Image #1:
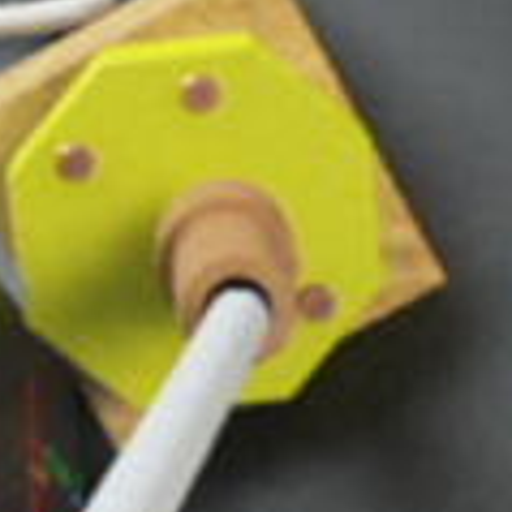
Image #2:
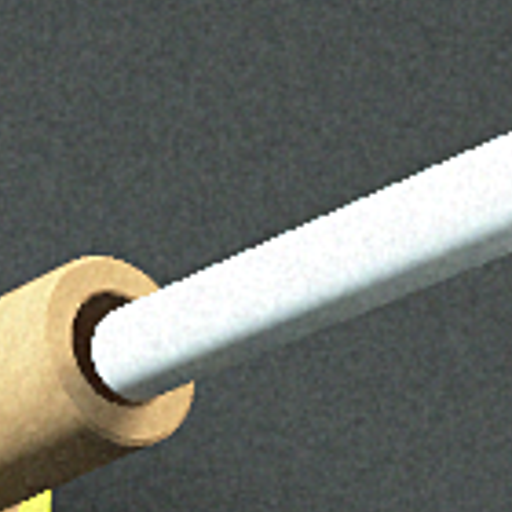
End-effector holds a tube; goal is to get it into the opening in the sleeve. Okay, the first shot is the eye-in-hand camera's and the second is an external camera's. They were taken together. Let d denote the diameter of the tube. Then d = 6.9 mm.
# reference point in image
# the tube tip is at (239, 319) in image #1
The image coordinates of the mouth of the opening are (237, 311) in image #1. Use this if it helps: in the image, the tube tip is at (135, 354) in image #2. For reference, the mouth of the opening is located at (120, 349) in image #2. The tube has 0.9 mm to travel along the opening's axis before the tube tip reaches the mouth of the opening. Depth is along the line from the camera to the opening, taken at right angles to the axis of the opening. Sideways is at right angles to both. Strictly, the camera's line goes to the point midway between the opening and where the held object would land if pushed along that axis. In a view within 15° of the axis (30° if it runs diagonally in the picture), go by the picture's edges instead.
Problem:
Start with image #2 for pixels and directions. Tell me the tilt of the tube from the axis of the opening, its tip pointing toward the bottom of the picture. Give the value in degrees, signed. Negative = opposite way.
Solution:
-1
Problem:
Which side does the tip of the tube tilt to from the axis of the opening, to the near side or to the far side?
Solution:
Far side
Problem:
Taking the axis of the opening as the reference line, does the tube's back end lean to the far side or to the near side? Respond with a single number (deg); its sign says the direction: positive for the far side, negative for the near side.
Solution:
-12
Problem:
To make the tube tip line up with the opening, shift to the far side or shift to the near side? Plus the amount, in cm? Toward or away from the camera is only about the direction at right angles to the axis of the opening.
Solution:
Near side, 0.02 cm
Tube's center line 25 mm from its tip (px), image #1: (202, 385)
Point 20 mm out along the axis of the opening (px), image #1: (246, 358)
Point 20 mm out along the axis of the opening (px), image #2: (299, 263)
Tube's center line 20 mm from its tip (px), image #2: (275, 294)
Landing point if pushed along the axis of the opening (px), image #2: (127, 357)
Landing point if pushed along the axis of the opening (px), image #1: (239, 317)
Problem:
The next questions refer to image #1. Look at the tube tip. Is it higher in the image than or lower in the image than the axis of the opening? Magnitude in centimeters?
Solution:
Lower, 0.08 cm
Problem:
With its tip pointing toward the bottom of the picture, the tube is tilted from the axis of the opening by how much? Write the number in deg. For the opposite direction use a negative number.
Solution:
-2
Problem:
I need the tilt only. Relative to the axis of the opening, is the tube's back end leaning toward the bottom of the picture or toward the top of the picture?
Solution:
Down
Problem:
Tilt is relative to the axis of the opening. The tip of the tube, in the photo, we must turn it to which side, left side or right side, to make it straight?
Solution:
left
